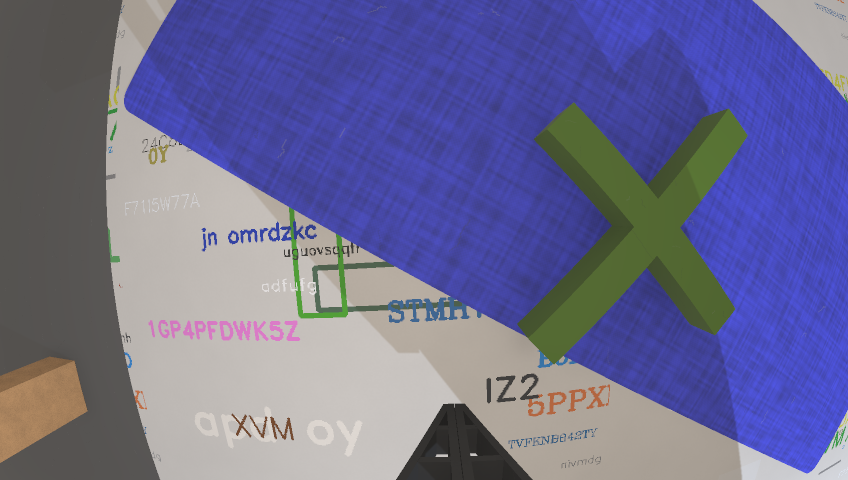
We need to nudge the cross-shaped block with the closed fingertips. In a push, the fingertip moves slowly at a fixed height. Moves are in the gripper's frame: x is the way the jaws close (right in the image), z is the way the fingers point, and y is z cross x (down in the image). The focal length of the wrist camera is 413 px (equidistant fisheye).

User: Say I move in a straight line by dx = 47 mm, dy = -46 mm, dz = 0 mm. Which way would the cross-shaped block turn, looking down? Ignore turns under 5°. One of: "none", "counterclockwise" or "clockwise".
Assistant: none
